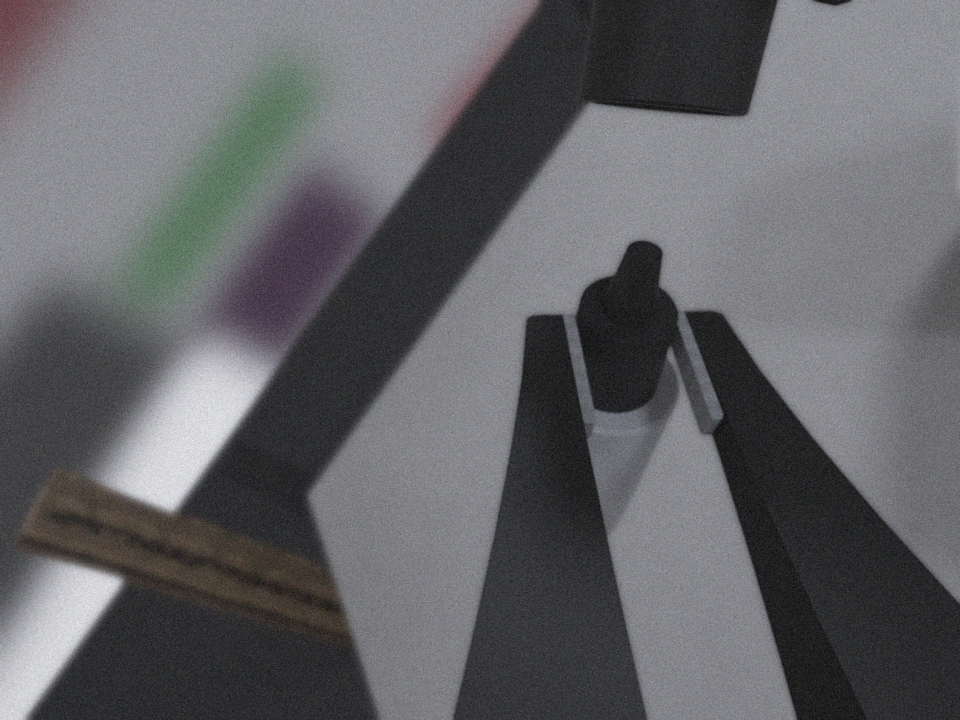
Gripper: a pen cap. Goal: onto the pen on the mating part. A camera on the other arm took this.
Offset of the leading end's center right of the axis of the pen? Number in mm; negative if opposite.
-2.6
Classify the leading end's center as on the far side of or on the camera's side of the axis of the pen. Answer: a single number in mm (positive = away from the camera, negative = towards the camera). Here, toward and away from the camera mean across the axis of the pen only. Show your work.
Leading end at (660, 108), pen at (644, 251)
Gap along the axis ≈ 14.0 mm
Pushed straight on, it lands at (634, 211)
Its miss has a component of 37.4 px away from the camera
Scale that way ≈ 4.75 px/mm
Offset = 37.4 / 4.75 = 7.9 mm
=> 7.9
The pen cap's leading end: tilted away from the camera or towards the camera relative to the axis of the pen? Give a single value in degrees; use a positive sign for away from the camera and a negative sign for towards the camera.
-28
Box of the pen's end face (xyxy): [626, 240, 663, 263]
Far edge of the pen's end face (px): (647, 240)
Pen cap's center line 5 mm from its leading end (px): (670, 59)
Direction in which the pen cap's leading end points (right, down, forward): [-0.10, 0.91, 0.40]
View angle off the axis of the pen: 52 degrees
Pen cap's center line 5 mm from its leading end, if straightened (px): (671, 63)
